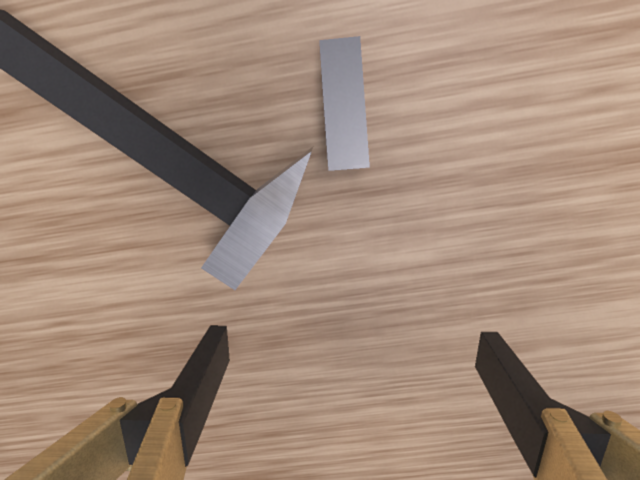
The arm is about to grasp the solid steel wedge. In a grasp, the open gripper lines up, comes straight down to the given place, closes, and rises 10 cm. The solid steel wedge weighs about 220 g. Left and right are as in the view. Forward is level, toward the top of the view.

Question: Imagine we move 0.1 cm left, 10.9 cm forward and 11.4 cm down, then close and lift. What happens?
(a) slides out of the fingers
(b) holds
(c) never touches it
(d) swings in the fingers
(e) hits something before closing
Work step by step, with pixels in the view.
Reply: Open fingertips: (259, 74) and (434, 75)
Their height above the table: 0.7 cm
Way in: clear.
The fingers overlap it by 0.7 cm from their tips.
Width at the pads: 2.4 cm
Once gripped, the pads press on it head-on.
Weight: about 220 g
Center of mass: (345, 120), 2.5 cm horizontally from the middle of where it's gripped
The pads can hold that.
Answer: b

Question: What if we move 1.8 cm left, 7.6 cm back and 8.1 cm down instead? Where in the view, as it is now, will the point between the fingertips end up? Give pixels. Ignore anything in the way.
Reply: (316, 369)

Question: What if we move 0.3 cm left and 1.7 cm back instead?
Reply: (344, 380)
